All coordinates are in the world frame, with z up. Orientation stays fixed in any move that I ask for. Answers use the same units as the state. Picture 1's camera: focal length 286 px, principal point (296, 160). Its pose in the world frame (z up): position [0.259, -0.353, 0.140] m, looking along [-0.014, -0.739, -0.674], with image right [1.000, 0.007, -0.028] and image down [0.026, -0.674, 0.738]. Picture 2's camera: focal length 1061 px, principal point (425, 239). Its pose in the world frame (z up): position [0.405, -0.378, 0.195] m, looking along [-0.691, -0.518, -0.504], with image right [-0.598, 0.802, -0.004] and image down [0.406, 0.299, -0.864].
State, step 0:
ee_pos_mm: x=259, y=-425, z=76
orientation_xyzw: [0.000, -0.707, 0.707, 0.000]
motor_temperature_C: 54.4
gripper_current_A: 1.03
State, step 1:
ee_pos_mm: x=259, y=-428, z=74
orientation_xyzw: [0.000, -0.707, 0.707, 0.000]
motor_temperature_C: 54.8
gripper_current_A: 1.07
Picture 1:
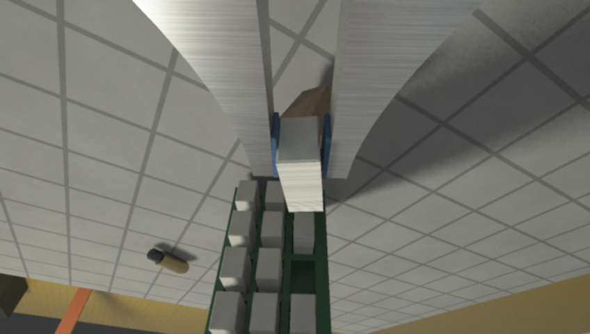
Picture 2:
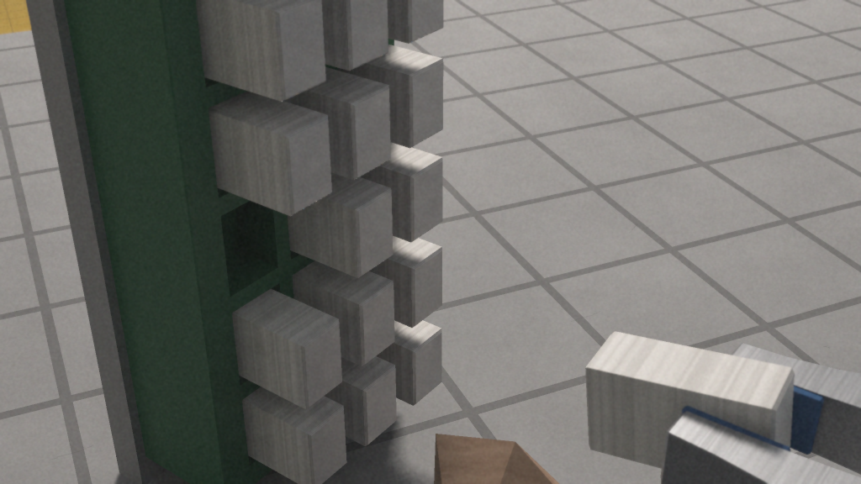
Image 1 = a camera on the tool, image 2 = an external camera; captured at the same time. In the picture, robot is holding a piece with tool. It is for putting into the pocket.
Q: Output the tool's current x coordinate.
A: 259 mm

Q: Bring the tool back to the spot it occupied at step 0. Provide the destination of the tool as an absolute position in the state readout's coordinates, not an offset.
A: x=259, y=-425, z=76

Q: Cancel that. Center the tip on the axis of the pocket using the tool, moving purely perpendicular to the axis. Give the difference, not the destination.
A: x=1, y=0, z=1

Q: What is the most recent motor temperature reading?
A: 54.8 C
